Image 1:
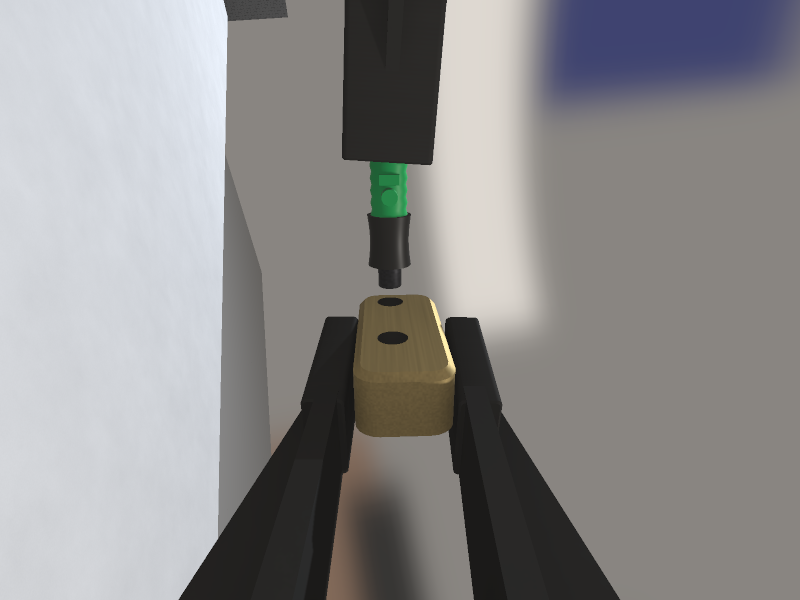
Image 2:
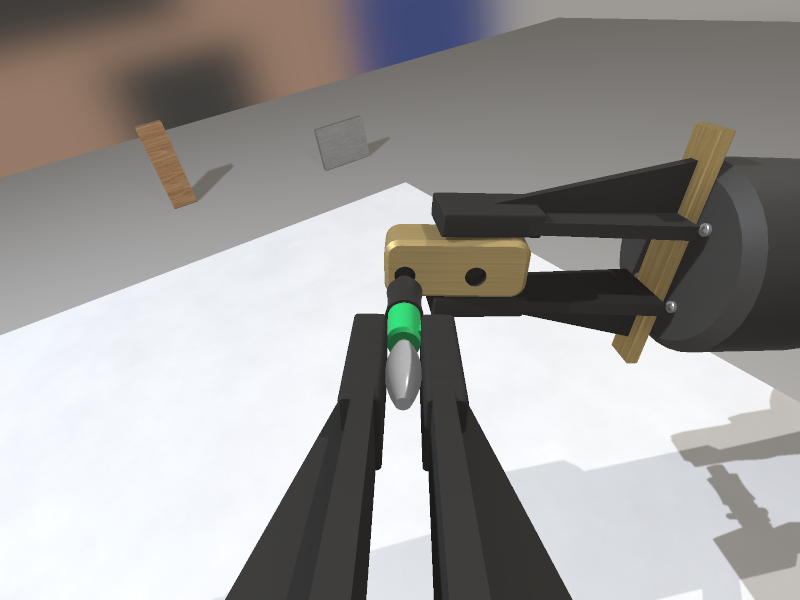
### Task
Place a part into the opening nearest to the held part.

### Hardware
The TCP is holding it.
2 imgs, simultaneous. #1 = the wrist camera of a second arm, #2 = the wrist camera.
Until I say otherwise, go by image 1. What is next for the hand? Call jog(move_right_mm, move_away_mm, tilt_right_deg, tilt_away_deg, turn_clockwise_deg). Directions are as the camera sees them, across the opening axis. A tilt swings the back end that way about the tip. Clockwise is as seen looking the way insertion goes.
jog(0.0, 0.0, 0, 0, 0)
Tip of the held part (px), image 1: [389, 285]
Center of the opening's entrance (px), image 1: [390, 301]
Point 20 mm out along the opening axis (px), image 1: [389, 237]
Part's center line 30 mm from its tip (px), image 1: [388, 184]
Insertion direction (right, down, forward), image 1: [0.00, 0.93, 0.36]
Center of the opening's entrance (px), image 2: [404, 276]
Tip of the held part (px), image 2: [404, 283]
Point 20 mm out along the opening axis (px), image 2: [404, 304]
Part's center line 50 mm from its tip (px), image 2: [403, 374]
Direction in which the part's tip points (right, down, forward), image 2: [0.02, -0.54, 0.84]
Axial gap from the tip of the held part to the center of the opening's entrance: 5.3 mm
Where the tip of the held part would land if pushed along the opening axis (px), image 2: [404, 276]
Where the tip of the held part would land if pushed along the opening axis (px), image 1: [390, 301]
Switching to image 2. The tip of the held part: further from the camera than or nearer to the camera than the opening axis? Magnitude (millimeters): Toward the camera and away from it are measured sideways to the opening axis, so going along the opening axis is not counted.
0.0 mm
